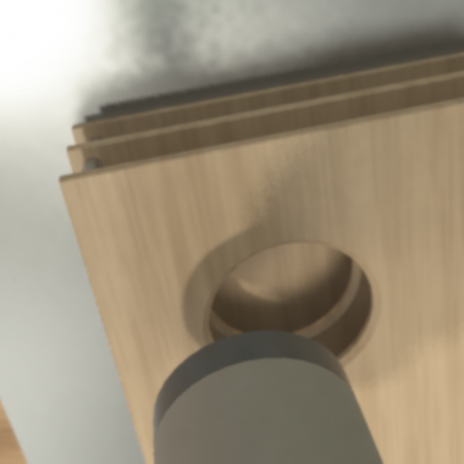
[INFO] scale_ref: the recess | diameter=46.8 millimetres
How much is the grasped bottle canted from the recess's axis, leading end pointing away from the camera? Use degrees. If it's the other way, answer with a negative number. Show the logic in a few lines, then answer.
If it were straight, the grasped bottle would be seen about 46° from end-on
It's seen about 46° from end-on
Its back end leans 46 - 46 = 0°
=> 0
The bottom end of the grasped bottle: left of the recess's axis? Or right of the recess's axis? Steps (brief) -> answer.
Leading end at (252, 404), recess at (293, 318)
Gap along the axis ≈ 31.8 mm
Pushed straight in, it lands at (233, 317)
Its miss has a component of 57.5 px left
Scale that way ≈ 3.66 px/mm
Offset = 57.5 / 3.66 = 15.7 mm
=> Left
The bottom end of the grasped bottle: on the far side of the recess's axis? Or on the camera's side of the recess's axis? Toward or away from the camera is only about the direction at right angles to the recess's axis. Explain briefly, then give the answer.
Leading end at (252, 404), recess at (293, 318)
Gap along the axis ≈ 31.8 mm
Pushed straight in, it lands at (233, 317)
Its miss has a component of 18.3 px towards the camera
Scale that way ≈ 2.9 px/mm
Offset = 18.3 / 2.9 = 6.3 mm
=> Camera's side
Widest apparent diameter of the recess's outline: 169 px
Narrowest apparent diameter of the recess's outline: 132 px
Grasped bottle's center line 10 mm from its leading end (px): (259, 438)
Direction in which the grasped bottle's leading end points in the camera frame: [-0.17, -0.42, 0.89]
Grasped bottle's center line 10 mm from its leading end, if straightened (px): (259, 438)
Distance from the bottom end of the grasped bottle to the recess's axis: 16.9 mm
